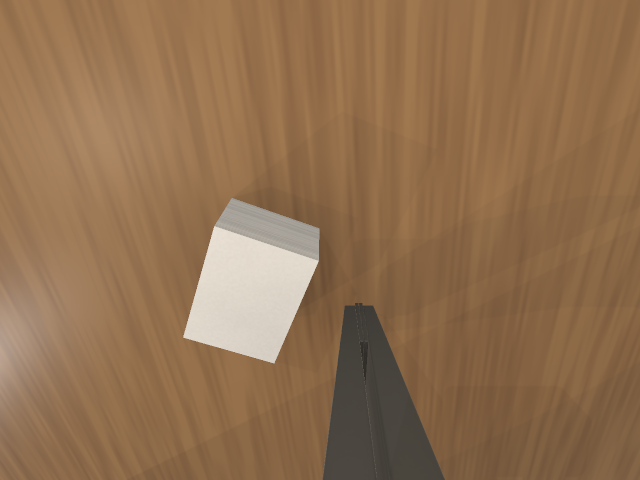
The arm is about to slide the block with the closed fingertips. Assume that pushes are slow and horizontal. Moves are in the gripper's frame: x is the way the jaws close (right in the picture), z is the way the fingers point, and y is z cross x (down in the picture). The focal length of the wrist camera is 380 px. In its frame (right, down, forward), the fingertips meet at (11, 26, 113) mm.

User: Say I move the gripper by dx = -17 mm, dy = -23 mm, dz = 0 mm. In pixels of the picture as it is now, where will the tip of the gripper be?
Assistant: (296, 259)

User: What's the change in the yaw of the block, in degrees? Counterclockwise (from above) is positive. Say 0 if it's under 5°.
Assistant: 21
